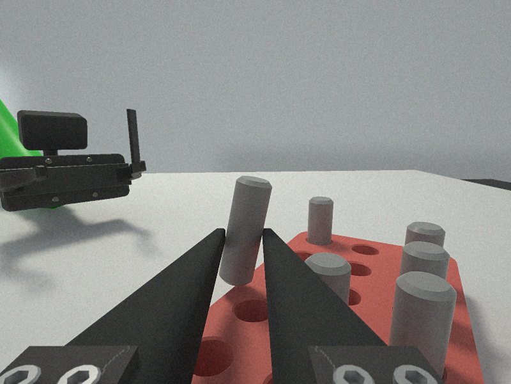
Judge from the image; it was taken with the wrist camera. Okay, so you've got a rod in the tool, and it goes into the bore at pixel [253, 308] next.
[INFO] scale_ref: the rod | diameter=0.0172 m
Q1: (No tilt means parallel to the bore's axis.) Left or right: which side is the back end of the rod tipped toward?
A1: Right
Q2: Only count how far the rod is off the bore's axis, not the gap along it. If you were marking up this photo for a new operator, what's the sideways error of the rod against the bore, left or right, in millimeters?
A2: Left, 9 mm
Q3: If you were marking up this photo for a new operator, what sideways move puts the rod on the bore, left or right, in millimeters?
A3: Right, 9 mm
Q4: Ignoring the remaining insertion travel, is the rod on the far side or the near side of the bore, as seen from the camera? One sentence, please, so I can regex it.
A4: It is on the far side.
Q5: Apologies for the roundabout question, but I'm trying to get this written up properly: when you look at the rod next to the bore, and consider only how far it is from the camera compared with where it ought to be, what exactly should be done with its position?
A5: Move it closer to the camera
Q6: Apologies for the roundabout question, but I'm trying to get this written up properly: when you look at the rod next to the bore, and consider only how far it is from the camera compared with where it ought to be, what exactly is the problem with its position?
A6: It's too far from the camera
